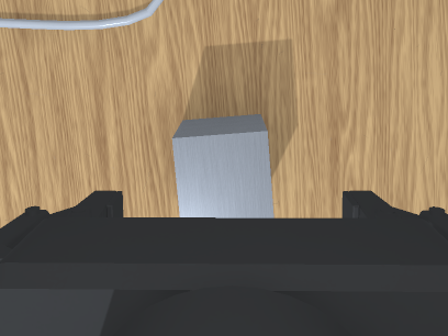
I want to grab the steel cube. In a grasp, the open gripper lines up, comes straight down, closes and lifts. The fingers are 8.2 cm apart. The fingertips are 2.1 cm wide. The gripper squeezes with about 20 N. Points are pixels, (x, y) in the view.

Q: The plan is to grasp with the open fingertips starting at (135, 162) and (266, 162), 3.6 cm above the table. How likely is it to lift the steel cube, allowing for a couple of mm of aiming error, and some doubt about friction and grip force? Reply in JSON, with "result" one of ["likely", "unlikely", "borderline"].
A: {"result": "borderline"}
